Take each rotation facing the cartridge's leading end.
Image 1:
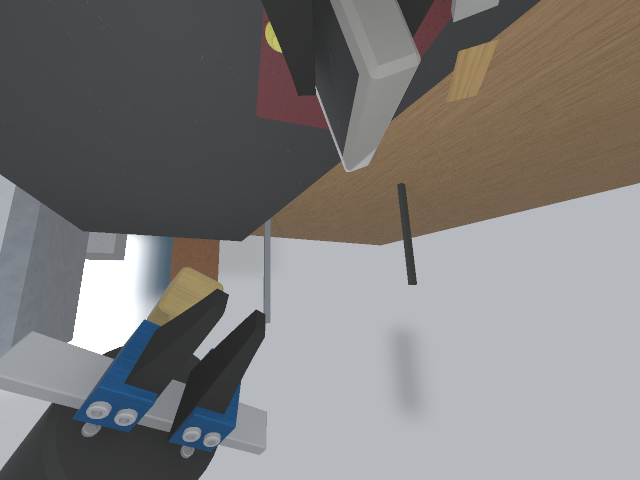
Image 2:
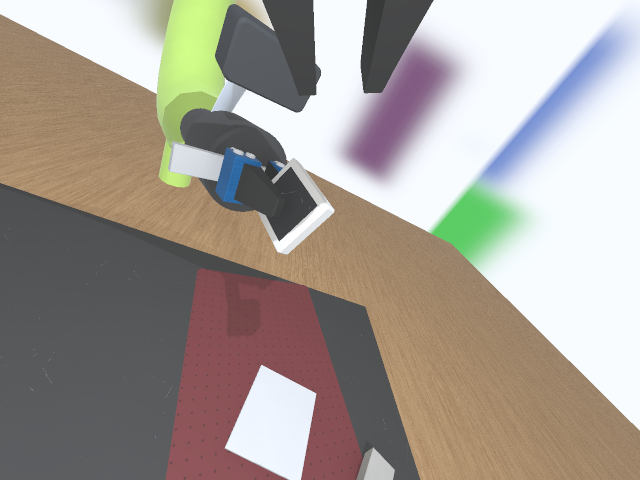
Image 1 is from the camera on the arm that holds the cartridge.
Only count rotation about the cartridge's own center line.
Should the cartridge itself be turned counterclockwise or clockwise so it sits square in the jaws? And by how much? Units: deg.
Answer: Counterclockwise, 18°
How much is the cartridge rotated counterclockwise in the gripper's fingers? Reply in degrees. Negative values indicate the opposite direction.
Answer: -18
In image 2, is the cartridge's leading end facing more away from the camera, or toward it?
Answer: Toward
